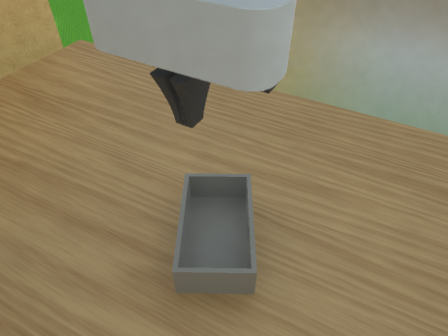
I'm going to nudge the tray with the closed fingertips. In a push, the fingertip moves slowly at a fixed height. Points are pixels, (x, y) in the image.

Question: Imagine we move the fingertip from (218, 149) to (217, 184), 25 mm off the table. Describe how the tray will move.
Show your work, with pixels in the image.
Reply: In the image, it goes mostly down.
The center of mass is at (216, 231). Projected to the push's height, it's at (216, 221).
The push's line passes through the center of mass.
Pushing down, through the center of mass, slides it with almost no turn.
Answer: It slides along with almost no turn.
